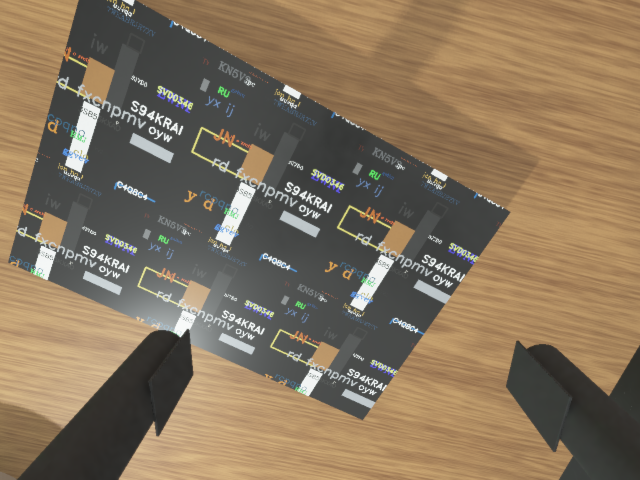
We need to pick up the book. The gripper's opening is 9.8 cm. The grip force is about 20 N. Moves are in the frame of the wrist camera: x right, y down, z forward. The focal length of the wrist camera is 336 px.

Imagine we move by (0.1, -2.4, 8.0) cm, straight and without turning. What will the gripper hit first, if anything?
The book

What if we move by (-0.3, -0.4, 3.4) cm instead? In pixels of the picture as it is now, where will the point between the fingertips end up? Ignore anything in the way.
(335, 318)

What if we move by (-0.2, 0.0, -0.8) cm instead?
(345, 367)

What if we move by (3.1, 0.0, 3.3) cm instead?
(418, 329)

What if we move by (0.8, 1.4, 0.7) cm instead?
(374, 393)

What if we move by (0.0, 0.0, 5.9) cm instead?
(339, 315)
